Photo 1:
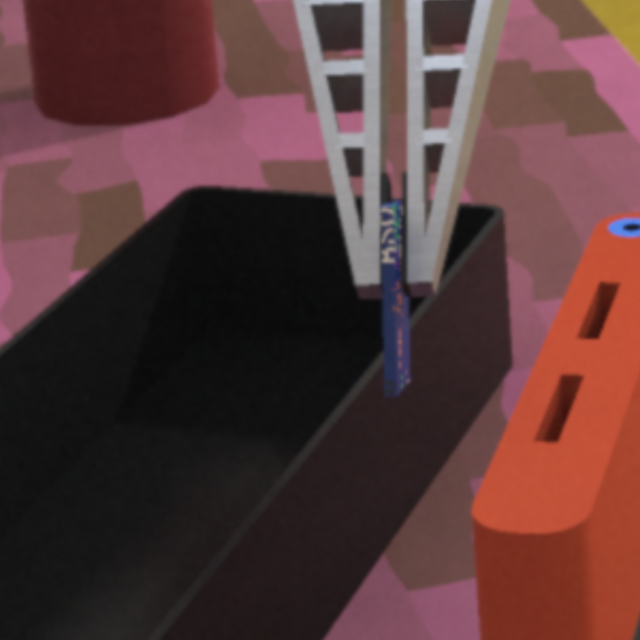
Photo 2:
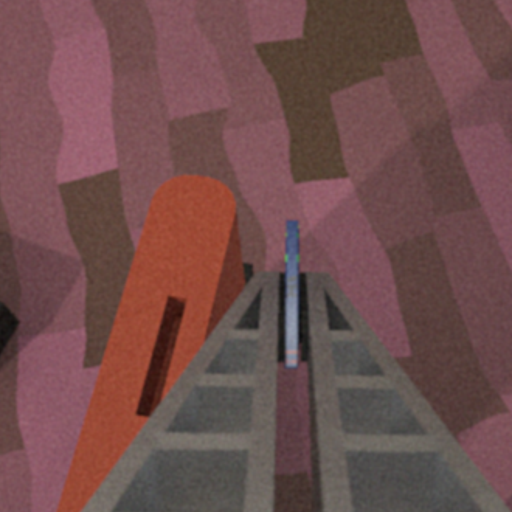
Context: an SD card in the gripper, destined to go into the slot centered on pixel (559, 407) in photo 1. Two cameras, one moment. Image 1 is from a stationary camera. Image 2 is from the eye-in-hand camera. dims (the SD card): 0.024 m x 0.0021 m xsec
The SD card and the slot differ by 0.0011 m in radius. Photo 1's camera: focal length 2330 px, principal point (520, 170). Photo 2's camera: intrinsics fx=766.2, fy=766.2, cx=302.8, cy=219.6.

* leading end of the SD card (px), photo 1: (397, 389)
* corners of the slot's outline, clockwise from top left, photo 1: (561, 374), (584, 375), (557, 442), (533, 441)
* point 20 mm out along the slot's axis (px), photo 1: (554, 303)
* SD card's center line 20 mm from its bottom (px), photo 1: (395, 272)
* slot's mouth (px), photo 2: (162, 354)
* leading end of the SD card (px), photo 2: (294, 300)
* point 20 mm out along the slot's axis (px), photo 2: (146, 320)
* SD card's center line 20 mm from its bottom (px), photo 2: (292, 296)
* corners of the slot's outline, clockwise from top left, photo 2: (168, 295), (187, 298), (156, 418), (135, 414)
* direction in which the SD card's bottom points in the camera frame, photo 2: [0.00, 0.14, 0.99]
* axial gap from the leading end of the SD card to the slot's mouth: 8.8 mm
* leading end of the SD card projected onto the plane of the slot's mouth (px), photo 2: (293, 316)
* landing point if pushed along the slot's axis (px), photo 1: (401, 435)
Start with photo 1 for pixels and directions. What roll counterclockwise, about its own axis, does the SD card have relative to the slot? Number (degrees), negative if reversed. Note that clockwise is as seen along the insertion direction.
10
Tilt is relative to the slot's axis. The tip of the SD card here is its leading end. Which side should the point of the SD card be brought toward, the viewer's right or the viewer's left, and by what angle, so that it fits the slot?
The viewer's right, 3°
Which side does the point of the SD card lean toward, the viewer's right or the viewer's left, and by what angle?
The viewer's left, 3°
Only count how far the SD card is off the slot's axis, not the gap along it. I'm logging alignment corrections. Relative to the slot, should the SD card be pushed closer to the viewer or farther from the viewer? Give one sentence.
It should be pushed farther from the viewer.
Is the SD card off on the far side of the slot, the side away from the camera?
No
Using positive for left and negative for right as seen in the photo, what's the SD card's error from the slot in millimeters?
+27.9 mm
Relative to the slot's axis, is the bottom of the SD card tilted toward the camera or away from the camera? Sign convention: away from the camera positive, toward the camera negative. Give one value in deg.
-20
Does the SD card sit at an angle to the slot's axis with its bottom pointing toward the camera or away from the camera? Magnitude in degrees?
20° toward
